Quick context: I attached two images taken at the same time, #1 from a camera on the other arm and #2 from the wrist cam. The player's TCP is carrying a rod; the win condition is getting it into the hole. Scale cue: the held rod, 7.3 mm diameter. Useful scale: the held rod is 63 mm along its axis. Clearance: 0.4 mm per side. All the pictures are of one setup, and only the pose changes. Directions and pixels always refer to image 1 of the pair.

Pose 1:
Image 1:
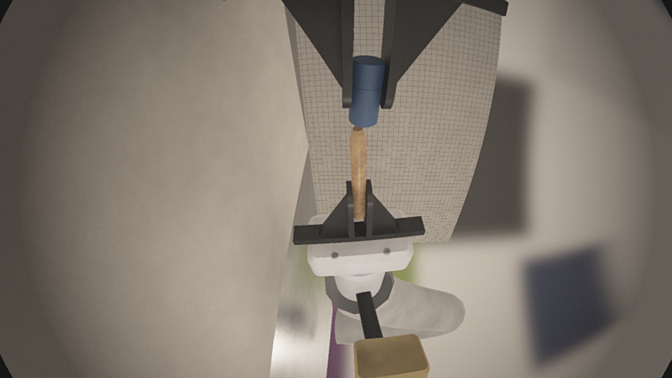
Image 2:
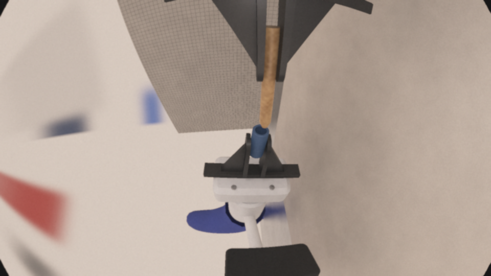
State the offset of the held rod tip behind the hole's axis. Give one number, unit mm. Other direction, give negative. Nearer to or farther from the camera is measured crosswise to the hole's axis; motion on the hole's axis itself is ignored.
-0.3
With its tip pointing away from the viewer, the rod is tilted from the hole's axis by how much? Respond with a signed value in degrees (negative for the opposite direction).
-1
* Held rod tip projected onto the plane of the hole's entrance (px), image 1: [358, 120]

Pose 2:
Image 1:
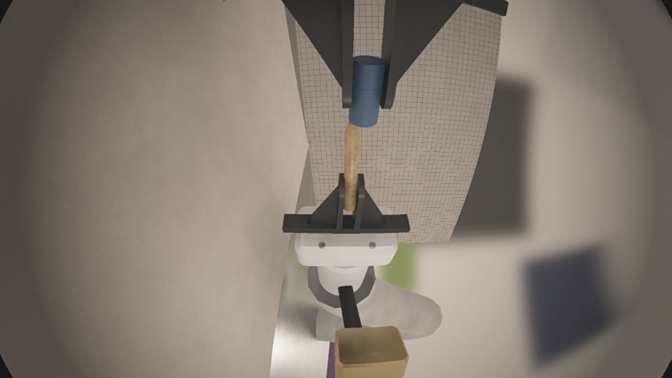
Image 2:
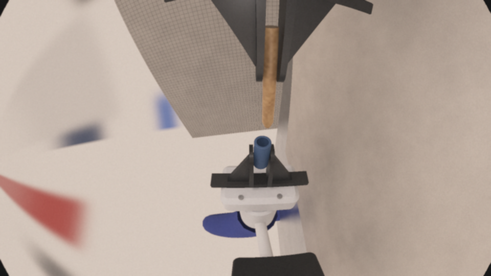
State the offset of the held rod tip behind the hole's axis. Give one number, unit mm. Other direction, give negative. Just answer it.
7.5
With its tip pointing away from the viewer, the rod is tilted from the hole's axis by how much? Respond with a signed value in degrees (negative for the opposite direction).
0
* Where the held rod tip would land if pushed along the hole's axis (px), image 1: [353, 110]
